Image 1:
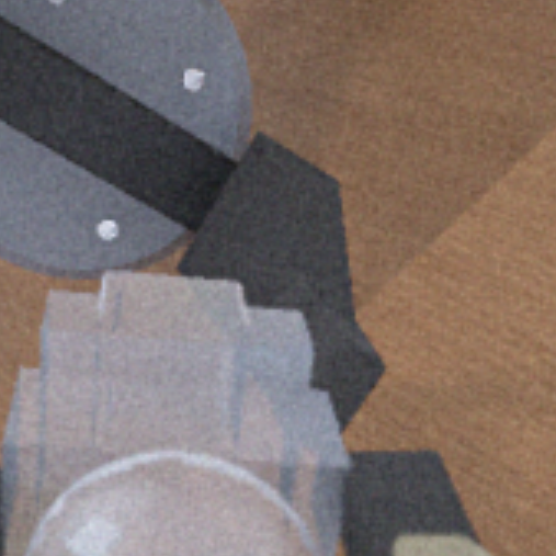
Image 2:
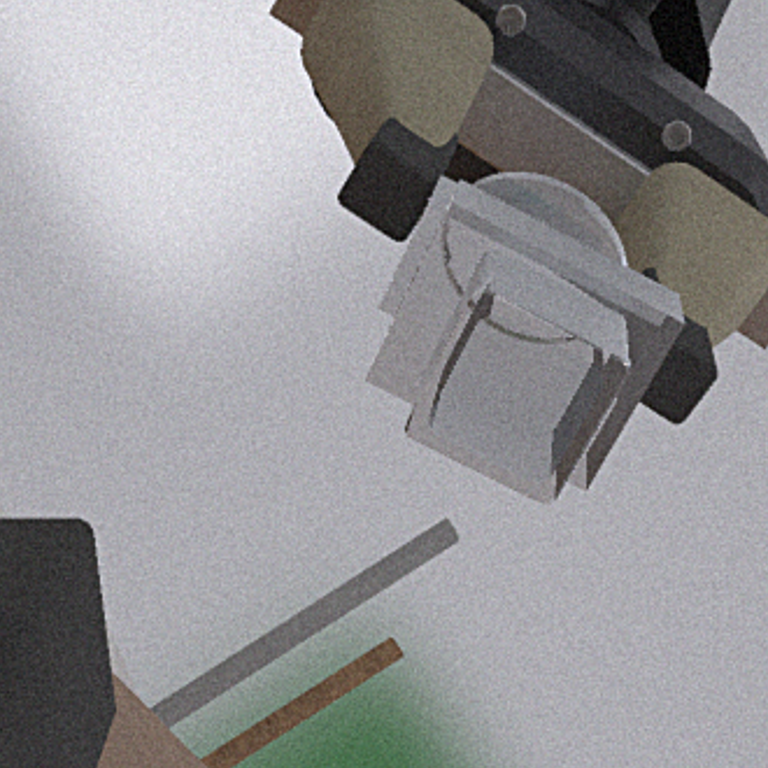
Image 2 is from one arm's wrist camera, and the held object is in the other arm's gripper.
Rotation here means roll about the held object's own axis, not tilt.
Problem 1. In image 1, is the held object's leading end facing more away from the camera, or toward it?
Away
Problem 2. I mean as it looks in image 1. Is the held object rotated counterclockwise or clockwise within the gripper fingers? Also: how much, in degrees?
Clockwise, 6°
